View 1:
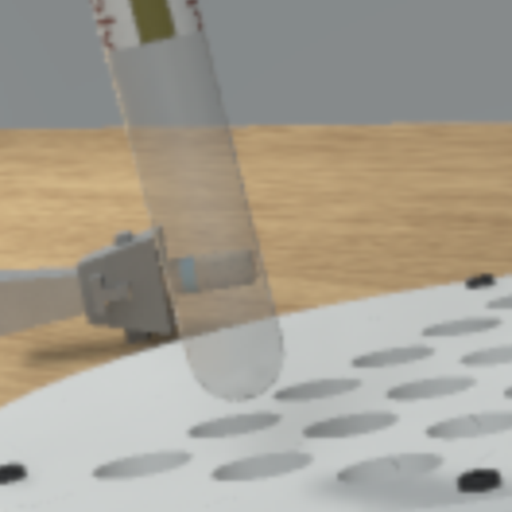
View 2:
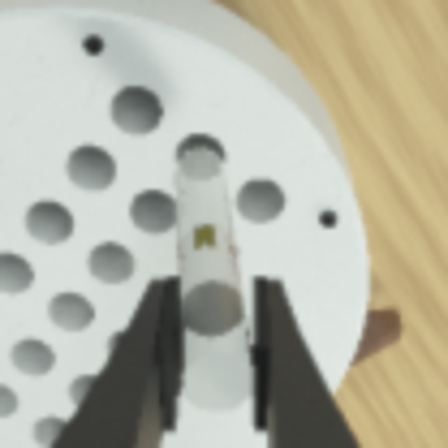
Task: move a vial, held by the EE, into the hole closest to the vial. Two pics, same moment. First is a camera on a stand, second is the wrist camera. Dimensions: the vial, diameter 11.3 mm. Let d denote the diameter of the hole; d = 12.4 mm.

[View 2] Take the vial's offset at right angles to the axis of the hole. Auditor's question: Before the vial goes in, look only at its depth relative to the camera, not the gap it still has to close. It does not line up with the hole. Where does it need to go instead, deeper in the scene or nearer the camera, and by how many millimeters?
Deeper in the scene, 2.1 mm
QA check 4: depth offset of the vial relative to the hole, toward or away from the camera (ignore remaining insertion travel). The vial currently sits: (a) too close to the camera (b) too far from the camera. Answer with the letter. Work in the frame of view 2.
a
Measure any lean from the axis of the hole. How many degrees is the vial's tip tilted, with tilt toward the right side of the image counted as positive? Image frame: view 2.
-4°
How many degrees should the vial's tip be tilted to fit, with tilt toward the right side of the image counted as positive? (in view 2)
4°
